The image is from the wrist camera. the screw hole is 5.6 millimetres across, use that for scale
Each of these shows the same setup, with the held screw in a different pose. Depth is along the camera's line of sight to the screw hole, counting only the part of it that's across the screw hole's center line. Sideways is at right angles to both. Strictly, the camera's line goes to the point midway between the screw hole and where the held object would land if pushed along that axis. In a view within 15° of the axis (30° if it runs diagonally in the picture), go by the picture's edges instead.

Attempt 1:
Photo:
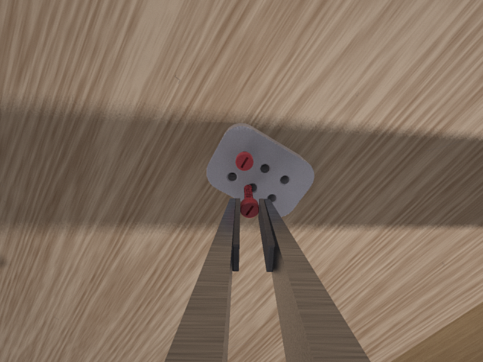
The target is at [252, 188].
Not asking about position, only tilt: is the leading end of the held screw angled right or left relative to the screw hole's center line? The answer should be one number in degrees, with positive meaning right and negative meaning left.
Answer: 0
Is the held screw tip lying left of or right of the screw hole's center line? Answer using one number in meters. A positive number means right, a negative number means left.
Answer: -0.0028
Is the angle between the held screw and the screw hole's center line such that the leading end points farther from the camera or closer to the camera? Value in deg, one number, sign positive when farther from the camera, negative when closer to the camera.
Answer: -3
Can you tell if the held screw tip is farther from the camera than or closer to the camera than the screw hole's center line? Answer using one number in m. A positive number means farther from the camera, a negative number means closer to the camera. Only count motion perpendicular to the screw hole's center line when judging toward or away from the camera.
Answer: -0.0005
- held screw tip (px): [247, 188]
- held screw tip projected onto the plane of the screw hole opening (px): [247, 187]
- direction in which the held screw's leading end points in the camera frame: [0.00, -0.41, 0.91]

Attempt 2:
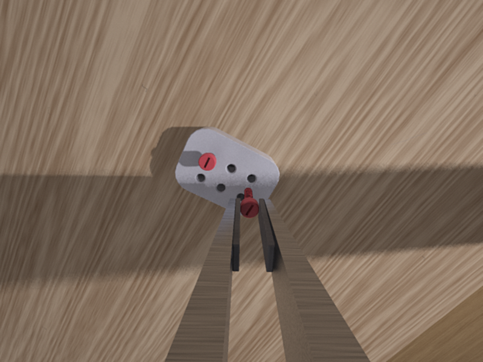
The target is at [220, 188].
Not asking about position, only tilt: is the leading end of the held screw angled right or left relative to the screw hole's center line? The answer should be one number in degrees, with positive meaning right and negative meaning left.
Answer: 0
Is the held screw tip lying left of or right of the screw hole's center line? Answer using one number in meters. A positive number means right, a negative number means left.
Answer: 0.0170
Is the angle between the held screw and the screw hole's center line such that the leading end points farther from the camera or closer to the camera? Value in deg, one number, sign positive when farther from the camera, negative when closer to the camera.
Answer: 0
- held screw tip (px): [248, 191]
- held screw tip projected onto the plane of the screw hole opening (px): [247, 188]
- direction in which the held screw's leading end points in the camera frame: [0.00, -0.32, 0.95]

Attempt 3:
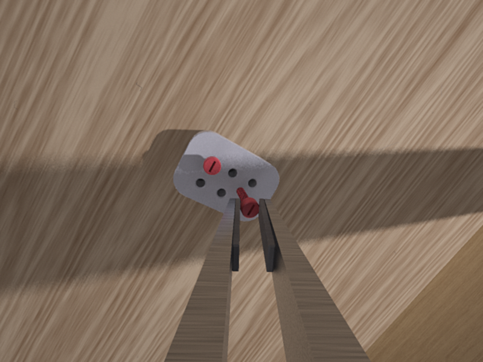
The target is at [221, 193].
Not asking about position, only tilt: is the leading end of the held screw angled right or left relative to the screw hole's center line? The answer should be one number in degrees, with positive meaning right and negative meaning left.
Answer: -2
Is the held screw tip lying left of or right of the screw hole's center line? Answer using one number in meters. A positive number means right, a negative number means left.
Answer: 0.0112
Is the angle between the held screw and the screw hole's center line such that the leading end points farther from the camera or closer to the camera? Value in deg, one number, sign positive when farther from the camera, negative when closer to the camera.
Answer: -4
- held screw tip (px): [240, 190]
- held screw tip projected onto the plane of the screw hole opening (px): [239, 189]
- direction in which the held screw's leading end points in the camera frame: [-0.22, -0.33, 0.92]

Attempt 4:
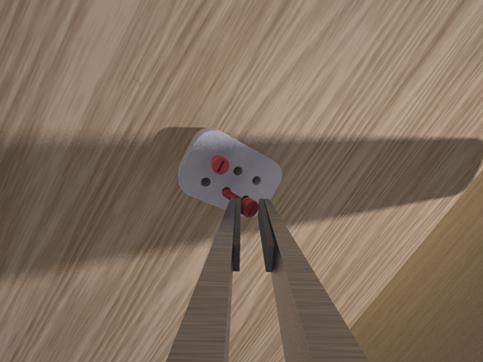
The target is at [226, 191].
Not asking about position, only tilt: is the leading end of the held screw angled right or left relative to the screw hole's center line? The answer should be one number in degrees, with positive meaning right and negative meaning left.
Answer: -17
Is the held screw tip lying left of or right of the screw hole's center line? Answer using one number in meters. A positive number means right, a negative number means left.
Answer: -0.0010
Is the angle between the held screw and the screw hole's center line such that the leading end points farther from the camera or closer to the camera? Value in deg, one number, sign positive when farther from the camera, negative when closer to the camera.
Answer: -9
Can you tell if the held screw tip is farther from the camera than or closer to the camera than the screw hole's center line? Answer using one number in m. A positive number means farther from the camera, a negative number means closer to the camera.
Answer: -0.0015
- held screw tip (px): [225, 192]
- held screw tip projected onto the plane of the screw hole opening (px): [224, 190]
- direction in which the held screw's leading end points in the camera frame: [-0.57, -0.29, 0.77]

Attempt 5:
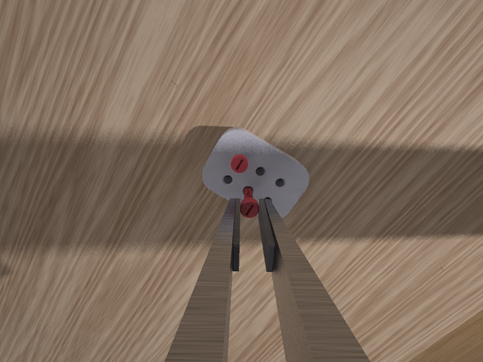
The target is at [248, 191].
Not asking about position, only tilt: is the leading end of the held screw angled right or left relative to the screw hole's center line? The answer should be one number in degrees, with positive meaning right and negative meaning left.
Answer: 0
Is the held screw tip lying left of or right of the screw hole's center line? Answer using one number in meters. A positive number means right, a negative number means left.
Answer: 0.0000
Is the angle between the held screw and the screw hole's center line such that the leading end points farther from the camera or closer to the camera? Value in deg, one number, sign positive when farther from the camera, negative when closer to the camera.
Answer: 0
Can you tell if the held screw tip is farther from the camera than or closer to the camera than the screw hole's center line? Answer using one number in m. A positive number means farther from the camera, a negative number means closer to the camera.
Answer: 0.0000
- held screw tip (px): [248, 191]
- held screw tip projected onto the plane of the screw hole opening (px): [248, 191]
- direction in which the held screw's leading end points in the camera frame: [0.00, -0.32, 0.95]

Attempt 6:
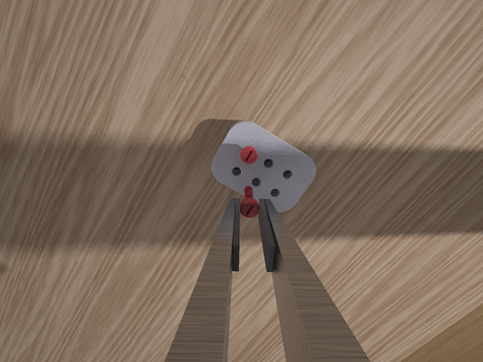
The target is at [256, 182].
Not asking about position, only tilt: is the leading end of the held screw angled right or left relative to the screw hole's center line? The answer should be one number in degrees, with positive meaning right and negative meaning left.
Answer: 1
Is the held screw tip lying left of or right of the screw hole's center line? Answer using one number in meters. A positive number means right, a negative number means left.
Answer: -0.0054
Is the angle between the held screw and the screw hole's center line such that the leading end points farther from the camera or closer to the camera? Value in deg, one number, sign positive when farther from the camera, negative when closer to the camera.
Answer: -3
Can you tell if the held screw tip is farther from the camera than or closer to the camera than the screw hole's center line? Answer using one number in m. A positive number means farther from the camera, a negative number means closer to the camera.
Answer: 0.0019
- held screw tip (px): [248, 189]
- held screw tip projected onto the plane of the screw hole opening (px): [248, 186]
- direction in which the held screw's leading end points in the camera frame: [0.01, -0.38, 0.93]

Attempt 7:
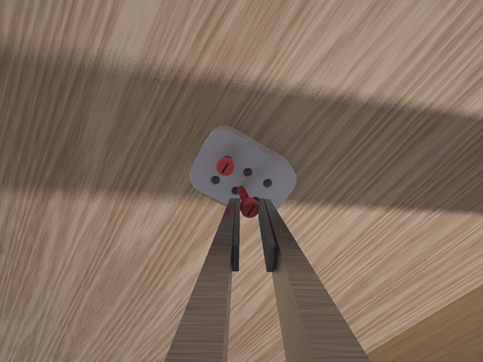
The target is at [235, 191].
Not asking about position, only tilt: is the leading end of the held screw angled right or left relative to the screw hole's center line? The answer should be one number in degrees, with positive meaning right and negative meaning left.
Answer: -11
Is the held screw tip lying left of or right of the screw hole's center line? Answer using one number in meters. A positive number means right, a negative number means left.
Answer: 0.0031
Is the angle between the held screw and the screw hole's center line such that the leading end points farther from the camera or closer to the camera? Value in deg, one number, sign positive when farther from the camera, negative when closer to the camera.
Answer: 2
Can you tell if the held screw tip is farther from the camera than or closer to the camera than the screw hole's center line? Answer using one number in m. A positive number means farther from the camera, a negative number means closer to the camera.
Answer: -0.0021
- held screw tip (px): [240, 189]
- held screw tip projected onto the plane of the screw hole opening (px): [241, 188]
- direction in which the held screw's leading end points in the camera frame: [-0.20, -0.37, 0.91]

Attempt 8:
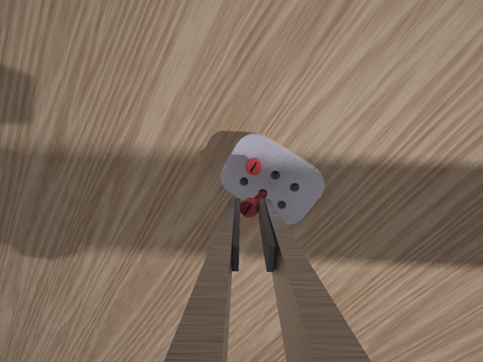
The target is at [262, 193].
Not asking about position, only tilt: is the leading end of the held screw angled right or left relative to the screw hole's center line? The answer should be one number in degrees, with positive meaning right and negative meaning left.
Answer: 13
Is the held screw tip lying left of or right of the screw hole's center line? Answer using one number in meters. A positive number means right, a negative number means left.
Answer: 0.0003
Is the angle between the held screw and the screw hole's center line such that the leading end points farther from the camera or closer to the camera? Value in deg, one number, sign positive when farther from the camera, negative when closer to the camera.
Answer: 0
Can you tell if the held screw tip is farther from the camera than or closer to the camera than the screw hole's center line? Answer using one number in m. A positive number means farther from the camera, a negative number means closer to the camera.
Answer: -0.0016
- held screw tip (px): [263, 194]
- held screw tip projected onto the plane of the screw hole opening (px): [263, 191]
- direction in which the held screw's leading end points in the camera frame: [0.40, -0.23, 0.89]
